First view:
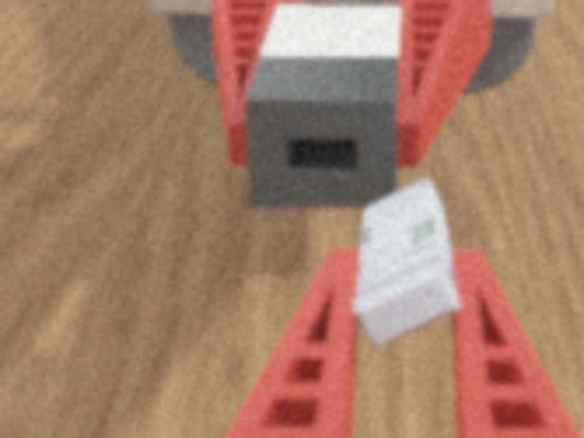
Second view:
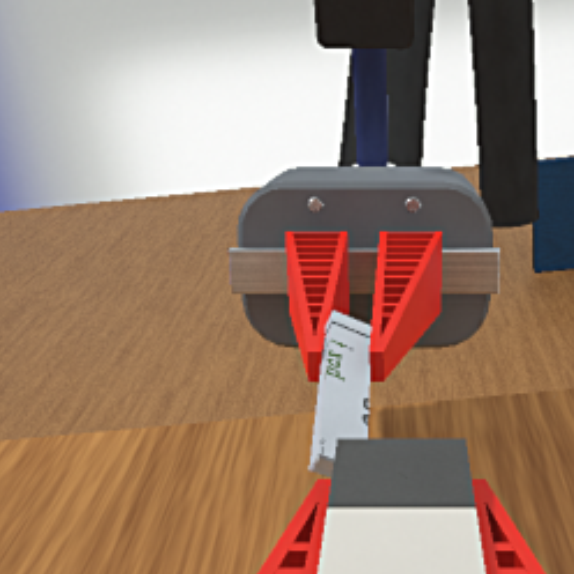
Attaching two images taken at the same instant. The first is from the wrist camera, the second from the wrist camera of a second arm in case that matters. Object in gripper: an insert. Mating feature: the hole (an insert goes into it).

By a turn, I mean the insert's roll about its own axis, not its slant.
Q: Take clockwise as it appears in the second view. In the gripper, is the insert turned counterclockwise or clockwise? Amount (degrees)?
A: 26.2° clockwise
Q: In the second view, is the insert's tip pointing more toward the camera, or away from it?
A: Toward
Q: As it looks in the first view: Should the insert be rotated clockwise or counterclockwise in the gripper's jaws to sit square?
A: Clockwise
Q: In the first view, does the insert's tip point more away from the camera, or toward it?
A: Away
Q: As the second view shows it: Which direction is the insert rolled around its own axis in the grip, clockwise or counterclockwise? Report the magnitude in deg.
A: 26.2° clockwise
